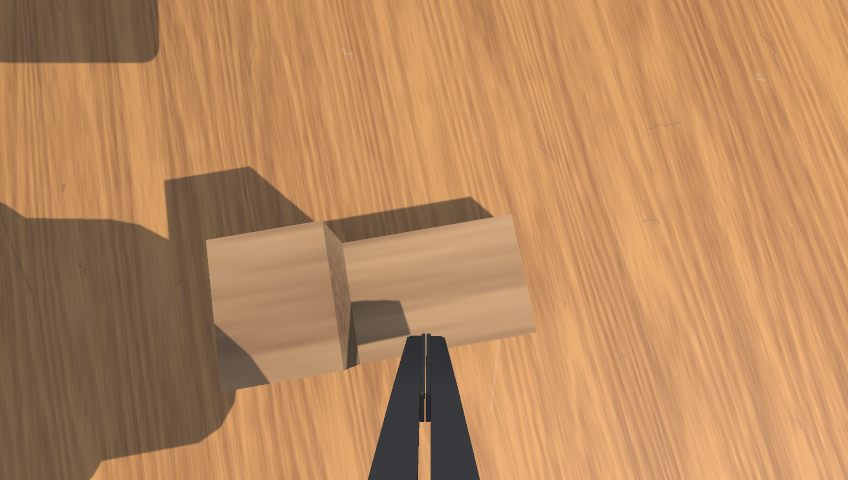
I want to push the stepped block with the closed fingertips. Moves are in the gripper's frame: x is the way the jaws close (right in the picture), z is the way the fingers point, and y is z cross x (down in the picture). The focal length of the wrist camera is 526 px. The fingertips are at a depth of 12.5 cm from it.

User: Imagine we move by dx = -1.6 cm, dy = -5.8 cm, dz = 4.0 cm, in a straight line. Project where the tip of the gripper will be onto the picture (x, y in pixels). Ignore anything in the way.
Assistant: (369, 72)

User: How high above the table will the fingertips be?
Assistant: 2.7 cm

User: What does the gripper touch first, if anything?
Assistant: Nothing
